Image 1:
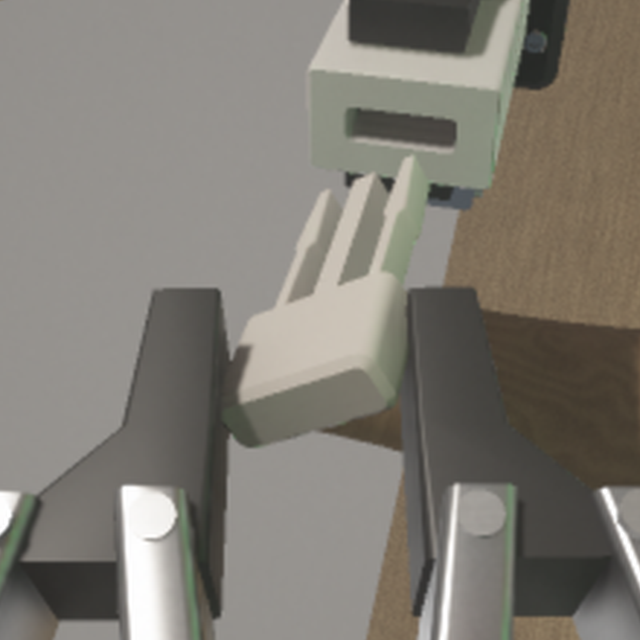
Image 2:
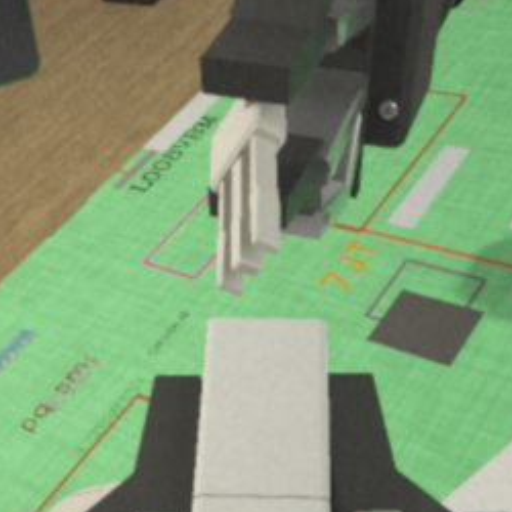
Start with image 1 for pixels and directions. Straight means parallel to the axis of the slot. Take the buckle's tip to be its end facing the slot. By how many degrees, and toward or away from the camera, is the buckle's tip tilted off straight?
2.8 degrees, away from the camera.

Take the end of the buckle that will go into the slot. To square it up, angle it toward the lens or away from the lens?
Toward the lens

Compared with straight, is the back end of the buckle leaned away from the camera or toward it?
Toward the camera

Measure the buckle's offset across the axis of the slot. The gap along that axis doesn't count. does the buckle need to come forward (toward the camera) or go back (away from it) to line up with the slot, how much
back, 4 mm

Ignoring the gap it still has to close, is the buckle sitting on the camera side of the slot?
Yes

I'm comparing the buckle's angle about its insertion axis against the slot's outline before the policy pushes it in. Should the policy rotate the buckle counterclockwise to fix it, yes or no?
No.

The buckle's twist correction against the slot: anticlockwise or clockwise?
The twist correction is clockwise.

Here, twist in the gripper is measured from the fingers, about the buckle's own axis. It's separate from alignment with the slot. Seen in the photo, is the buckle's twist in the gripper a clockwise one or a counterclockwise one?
It's a counterclockwise twist.
